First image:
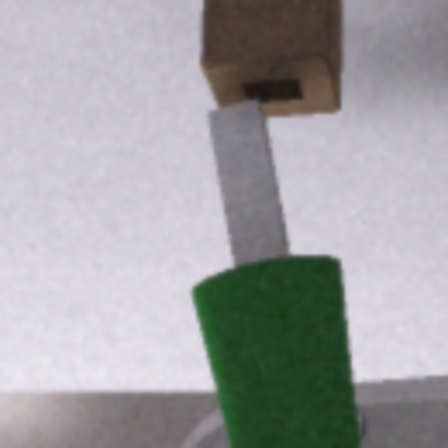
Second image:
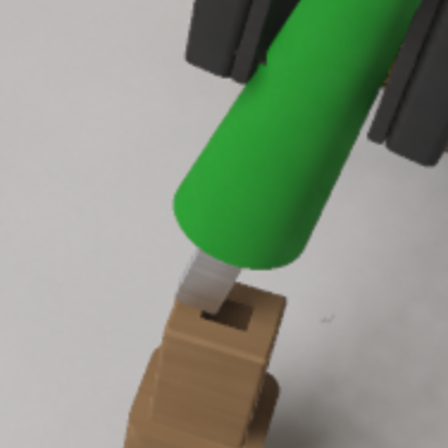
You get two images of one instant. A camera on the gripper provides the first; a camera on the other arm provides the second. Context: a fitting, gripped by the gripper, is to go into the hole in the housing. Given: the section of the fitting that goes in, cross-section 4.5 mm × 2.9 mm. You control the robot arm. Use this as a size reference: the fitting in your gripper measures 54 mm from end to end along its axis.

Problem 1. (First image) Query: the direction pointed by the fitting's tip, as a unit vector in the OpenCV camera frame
[-0.17, -0.97, 0.15]

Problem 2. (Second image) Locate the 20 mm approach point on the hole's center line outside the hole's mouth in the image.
(260, 177)

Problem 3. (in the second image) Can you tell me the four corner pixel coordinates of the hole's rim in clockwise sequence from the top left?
(208, 293), (254, 307), (246, 332), (199, 317)

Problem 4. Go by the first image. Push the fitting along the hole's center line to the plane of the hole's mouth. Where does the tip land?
(236, 96)

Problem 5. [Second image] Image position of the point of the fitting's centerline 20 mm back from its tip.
(256, 191)

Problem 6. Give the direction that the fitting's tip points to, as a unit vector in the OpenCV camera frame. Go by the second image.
[-0.18, 0.46, 0.87]

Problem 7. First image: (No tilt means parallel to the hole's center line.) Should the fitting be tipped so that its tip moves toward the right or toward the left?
Its tip should move toward the right.

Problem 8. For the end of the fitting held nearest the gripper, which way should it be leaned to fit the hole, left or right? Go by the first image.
left

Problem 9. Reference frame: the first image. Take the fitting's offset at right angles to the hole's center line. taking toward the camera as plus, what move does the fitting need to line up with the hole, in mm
+1 mm

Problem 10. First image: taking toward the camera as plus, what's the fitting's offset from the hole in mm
-1 mm

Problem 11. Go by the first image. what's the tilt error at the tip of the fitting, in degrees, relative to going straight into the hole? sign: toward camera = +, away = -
+5°

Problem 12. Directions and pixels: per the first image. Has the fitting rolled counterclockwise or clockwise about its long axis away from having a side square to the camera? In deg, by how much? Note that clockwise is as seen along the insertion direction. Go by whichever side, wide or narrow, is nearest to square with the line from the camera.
Can't tell exactly from this view: probably between 9° clockwise and 20° counterclockwise. I'd look again from closer, or from another side.

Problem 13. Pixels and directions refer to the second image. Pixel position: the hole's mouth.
(227, 312)

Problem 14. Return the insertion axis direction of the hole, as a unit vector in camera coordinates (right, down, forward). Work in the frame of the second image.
[-0.06, 0.61, 0.79]

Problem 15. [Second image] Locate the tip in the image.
(197, 296)

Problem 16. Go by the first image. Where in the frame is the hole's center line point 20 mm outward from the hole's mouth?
(268, 311)

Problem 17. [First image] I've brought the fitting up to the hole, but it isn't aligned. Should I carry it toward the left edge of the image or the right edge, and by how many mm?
The right edge, 3 mm

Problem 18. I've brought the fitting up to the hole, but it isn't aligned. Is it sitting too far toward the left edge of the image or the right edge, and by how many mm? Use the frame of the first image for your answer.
The left edge, 3 mm

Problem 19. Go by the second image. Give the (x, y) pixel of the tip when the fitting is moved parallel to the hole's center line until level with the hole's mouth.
(195, 305)

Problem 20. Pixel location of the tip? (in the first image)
(236, 111)

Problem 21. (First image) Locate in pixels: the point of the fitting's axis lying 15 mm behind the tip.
(265, 277)

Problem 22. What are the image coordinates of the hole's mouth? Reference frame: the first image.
(273, 91)

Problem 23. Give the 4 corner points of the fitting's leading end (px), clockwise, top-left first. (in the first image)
(206, 111), (257, 97), (264, 111), (215, 124)

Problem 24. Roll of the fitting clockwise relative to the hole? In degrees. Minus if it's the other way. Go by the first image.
-3

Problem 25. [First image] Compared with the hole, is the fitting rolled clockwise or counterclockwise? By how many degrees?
3° counterclockwise

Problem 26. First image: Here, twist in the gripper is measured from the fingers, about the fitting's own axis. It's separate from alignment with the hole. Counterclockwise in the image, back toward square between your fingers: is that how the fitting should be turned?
No

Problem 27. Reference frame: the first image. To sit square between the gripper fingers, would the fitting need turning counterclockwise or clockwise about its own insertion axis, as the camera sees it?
Clockwise

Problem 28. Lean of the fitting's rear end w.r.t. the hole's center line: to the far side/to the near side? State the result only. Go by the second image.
near side

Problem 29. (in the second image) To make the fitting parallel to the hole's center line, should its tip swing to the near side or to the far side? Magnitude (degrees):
8° to the near side
